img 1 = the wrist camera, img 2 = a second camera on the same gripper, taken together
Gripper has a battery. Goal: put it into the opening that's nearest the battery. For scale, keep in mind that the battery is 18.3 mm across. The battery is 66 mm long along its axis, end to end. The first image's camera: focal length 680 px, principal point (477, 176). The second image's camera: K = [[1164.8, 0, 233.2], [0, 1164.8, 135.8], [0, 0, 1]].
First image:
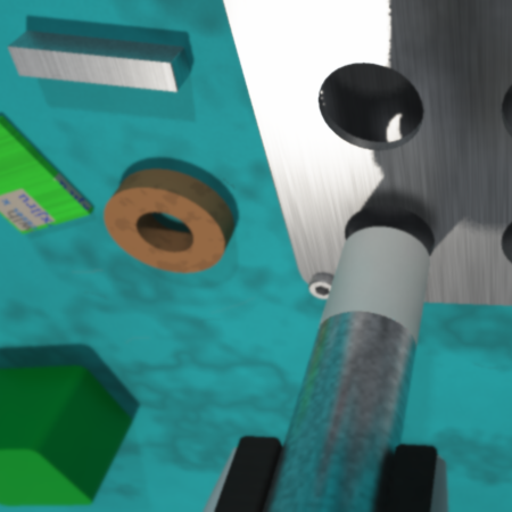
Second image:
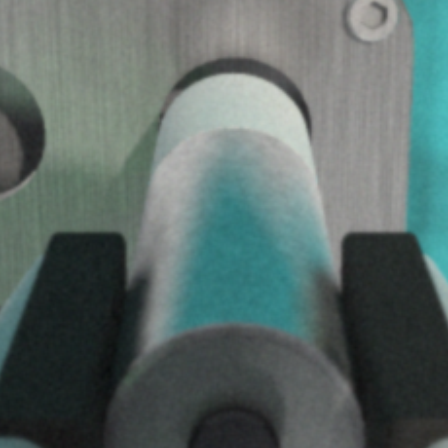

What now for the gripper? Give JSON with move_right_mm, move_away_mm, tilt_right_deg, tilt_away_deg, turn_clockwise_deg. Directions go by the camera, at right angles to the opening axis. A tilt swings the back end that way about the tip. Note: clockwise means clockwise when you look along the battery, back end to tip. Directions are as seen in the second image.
{"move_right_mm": 0.2, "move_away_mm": 0.0, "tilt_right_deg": 0, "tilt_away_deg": 0, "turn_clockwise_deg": 0}
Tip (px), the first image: (386, 257)
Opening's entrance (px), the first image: (389, 239)
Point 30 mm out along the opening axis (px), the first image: (362, 357)
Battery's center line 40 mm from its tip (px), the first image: (344, 436)
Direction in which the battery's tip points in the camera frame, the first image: [0.07, -0.64, 0.76]
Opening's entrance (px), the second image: (234, 132)
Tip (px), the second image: (233, 145)
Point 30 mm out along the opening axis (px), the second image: (235, 223)
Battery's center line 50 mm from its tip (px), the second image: (233, 341)
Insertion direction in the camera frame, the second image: [0.00, -0.31, 0.95]
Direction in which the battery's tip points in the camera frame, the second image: [0.00, -0.31, 0.95]
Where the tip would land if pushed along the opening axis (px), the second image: (233, 132)
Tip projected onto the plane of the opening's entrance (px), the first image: (390, 239)
